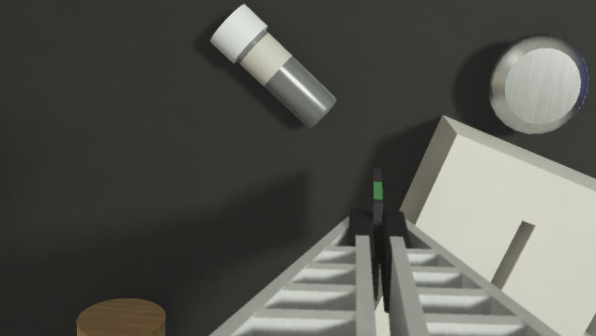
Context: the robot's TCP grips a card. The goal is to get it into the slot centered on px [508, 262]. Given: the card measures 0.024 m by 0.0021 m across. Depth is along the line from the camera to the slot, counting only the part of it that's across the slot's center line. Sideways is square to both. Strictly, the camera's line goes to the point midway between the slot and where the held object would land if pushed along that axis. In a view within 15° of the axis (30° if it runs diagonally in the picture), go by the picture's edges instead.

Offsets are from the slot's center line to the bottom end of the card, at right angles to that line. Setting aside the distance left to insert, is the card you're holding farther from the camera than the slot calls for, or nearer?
Nearer

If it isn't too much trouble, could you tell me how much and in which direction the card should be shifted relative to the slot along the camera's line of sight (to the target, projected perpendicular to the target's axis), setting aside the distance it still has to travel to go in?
29.6 mm away from the camera

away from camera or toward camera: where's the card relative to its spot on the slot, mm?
toward camera, 29.6 mm

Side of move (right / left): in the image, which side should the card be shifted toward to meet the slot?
Right

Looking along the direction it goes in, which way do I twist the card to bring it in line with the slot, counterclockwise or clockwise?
Twist it 20.1° clockwise.

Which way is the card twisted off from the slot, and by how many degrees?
Counterclockwise, 20.1°
